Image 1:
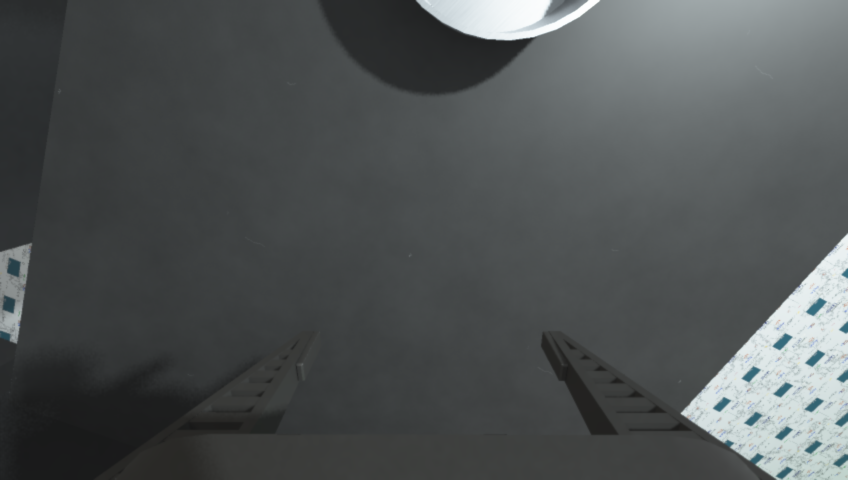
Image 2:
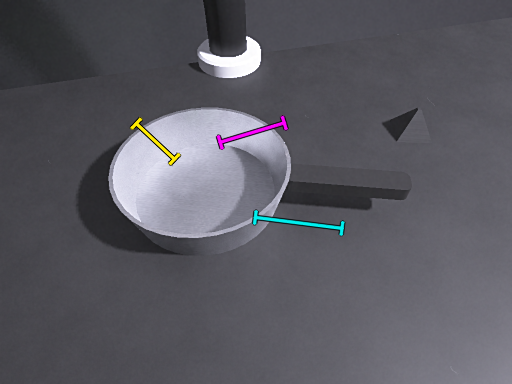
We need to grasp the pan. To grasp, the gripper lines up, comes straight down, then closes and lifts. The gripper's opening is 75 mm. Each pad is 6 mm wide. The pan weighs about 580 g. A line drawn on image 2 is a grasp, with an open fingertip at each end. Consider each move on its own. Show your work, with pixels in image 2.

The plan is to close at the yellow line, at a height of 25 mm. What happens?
Open fingertips: [136, 123] and [174, 159]
Way in: clear.
The fingers overlap it by 19 mm from their tips.
Width at the pads: 8 mm
Once gripped, the pads press on it about 20° from head-on.
Weight: about 580 g
Center of mass: [211, 184], 83 mm horizontally from the middle of where it's gripped
That's more twist than the pads can resist.
Answer: It swings in the fingers, since they grip too far from its center of mass.

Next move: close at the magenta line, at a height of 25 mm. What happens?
Open fingertips: [220, 142] and [284, 122]
Way in: clear.
The fingers overlap it by 19 mm from their tips.
Width at the pads: 11 mm
Once gripped, the pads press on it about 30° from head-on.
Weight: about 580 g
Center of mass: [211, 184], 75 mm horizontally from the middle of where it's gripped
That's more twist than the pads can resist.
Answer: It swings in the fingers, since they grip too far from its center of mass.
